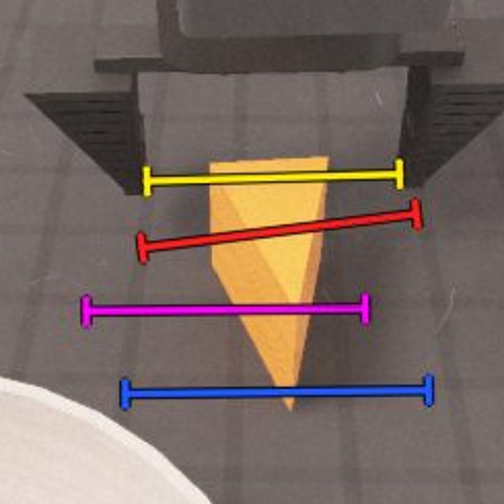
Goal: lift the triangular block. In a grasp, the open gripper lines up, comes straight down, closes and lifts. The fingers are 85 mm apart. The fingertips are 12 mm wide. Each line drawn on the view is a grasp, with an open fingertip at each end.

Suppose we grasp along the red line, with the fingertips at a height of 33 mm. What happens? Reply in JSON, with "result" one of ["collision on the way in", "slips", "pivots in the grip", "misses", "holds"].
{"result": "holds"}
